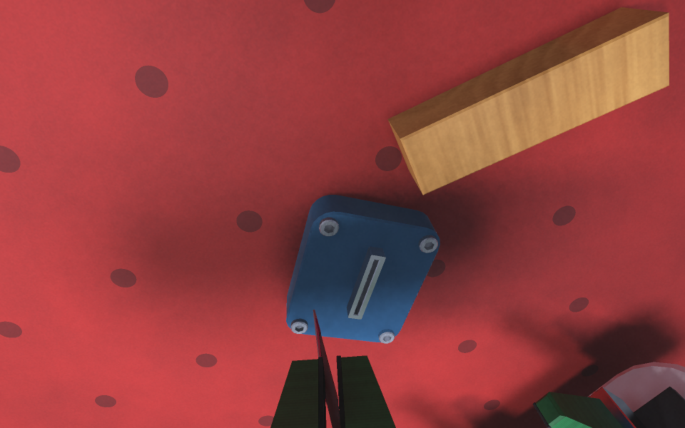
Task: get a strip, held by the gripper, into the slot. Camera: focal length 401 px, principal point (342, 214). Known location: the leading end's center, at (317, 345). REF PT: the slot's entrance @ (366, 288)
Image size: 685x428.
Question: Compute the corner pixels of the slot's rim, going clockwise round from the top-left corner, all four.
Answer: (374, 260), (379, 260), (358, 315), (354, 314)

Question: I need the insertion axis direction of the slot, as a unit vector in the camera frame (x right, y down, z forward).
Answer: [-0.10, -0.52, 0.85]

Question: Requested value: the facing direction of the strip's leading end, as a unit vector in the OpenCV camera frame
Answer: [-0.22, -0.35, 0.91]

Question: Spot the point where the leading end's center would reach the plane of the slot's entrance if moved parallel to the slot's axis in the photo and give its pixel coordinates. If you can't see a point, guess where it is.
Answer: (314, 284)

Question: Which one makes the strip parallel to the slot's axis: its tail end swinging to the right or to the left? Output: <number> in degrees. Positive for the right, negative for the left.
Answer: -8

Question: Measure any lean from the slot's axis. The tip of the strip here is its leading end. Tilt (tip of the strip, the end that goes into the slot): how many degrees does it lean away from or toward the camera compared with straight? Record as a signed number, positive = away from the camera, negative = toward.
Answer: 9°

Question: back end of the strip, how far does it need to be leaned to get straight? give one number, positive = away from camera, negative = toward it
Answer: +9°

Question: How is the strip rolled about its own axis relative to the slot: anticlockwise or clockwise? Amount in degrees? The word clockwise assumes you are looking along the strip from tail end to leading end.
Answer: Anticlockwise, 18°

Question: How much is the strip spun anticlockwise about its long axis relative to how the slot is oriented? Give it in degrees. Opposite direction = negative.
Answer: 18

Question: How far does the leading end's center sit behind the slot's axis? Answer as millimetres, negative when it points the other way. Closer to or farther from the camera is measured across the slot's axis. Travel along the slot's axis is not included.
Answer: -6

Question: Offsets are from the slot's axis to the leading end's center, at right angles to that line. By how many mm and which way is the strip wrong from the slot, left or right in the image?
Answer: 18 mm left

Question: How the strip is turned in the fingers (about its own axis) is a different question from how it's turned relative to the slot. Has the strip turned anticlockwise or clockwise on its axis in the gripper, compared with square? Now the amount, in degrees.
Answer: Anticlockwise, 1°
